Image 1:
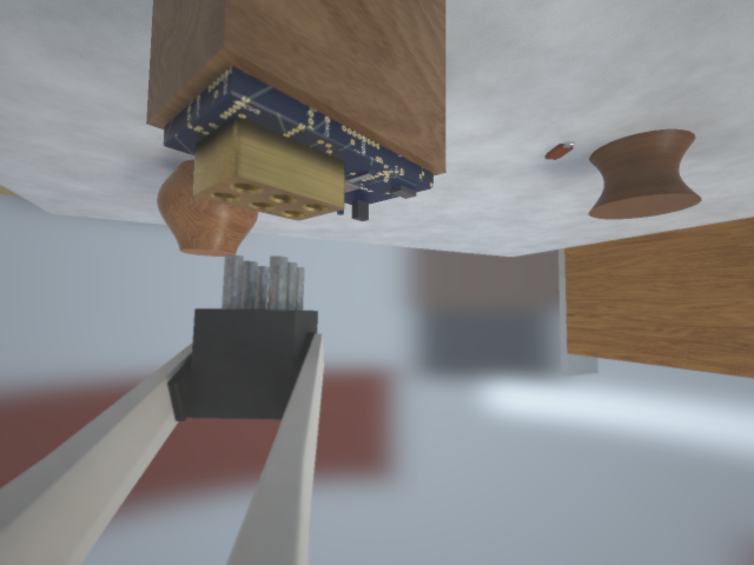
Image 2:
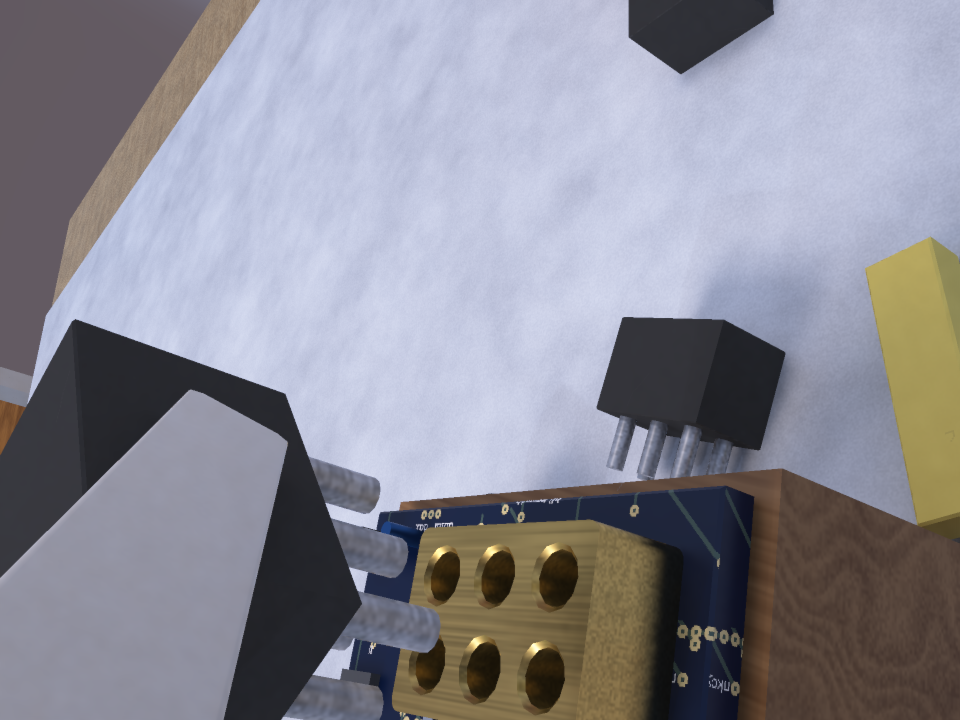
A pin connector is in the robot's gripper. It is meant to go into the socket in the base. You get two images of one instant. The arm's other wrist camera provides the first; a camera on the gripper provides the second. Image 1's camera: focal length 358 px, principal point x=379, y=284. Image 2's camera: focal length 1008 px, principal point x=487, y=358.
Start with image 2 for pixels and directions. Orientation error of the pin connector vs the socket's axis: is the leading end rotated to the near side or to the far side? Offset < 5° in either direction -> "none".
none

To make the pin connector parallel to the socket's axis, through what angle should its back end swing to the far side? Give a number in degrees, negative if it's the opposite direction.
1

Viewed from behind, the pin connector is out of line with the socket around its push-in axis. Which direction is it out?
Clockwise

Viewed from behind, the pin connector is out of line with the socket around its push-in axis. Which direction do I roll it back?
Counterclockwise

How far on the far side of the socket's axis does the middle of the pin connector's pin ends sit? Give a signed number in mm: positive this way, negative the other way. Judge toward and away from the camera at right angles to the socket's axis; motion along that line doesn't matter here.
-1
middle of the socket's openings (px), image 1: x=273, y=202
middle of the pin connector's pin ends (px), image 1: x=269, y=262
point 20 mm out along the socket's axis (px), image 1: x=271, y=267
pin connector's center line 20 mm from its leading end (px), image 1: x=266, y=328
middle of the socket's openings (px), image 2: x=486, y=622
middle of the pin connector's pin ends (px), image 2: x=370, y=595
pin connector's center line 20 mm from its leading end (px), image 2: x=219, y=558
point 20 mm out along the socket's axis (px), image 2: x=358, y=592
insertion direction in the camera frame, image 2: [0.77, 0.32, 0.55]
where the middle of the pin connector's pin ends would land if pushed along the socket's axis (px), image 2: x=489, y=622
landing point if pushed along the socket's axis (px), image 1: x=271, y=202
